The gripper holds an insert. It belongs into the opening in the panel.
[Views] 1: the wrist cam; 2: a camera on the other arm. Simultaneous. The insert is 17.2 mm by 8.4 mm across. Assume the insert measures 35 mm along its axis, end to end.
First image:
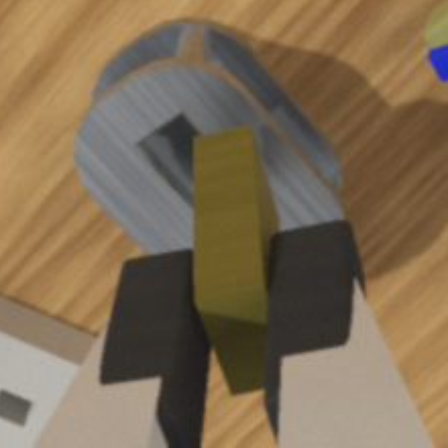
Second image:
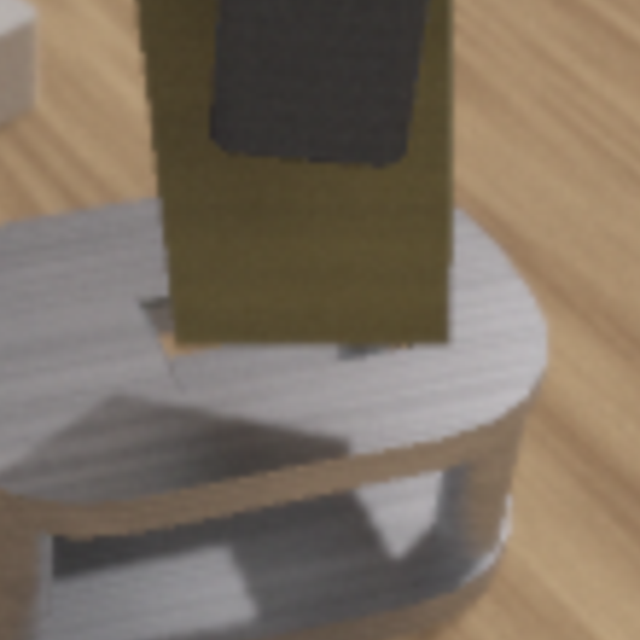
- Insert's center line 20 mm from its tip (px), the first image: x=242, y=266
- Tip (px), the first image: x=236, y=178
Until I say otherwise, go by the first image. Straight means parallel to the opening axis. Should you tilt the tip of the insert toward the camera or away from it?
away
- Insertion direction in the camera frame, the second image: [0.01, 0.74, 0.67]
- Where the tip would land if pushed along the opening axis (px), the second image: x=304, y=392
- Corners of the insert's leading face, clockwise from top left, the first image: x=192, y=137, x=250, y=124, x=279, y=216, x=223, y=229
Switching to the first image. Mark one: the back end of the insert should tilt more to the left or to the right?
left
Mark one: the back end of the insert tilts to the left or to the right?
right
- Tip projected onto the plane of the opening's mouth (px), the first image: x=239, y=152
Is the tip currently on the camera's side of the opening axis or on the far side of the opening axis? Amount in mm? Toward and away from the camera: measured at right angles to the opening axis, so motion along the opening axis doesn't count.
4.2 mm to the camera's side
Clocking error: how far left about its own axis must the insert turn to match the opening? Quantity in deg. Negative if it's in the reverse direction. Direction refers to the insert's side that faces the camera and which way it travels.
25
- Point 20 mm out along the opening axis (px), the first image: x=186, y=240
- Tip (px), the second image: x=315, y=301
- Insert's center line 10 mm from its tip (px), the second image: x=308, y=180
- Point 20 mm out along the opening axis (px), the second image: x=311, y=81
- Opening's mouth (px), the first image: x=196, y=171
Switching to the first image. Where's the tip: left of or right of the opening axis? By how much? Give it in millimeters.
6.0 mm right
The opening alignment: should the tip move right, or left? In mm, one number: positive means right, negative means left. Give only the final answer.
-6.0
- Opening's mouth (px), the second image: x=285, y=321
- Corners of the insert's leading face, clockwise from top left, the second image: x=189, y=258, x=452, y=258, x=450, y=346, x=175, y=344
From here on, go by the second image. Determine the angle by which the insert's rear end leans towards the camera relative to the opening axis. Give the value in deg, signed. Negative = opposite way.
3
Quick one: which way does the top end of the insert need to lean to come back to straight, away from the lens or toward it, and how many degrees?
Away from the lens, 3°
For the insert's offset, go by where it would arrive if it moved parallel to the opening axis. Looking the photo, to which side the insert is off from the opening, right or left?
Right
